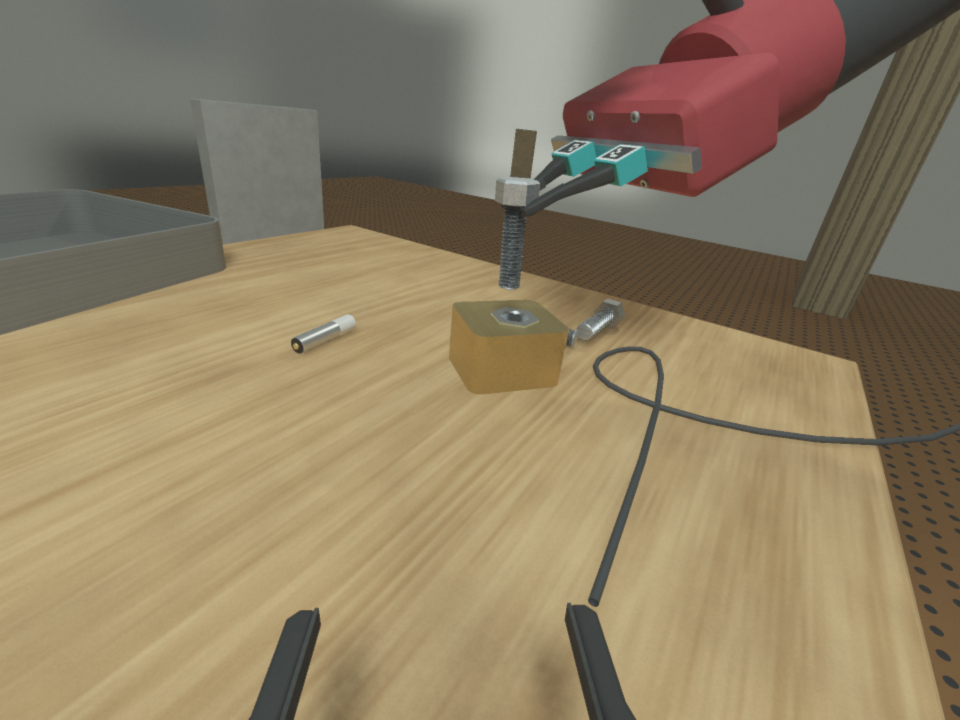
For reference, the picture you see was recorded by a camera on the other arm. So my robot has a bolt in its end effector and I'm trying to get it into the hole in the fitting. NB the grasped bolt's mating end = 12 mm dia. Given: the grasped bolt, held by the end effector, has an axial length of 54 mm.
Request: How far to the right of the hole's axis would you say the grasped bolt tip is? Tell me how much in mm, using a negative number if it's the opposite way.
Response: -5.4

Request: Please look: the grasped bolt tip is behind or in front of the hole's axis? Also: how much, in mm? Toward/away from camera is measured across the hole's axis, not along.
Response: Behind, 2.4 mm

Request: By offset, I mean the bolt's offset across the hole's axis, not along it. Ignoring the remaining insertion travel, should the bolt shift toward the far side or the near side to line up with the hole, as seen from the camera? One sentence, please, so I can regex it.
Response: It should shift toward the near side.

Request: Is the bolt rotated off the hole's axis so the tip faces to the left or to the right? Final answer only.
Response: Right

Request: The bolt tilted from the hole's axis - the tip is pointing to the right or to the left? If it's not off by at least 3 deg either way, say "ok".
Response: ok
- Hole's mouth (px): (515, 316)
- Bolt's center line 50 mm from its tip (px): (517, 188)
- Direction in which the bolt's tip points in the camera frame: [-0.05, 0.89, 0.46]
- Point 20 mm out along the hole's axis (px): (519, 281)
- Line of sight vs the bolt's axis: 72.1 deg

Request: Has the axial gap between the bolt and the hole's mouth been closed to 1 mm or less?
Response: No
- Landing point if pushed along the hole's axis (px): (505, 313)
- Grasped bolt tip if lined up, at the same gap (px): (518, 289)
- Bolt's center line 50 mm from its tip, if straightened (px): (521, 188)
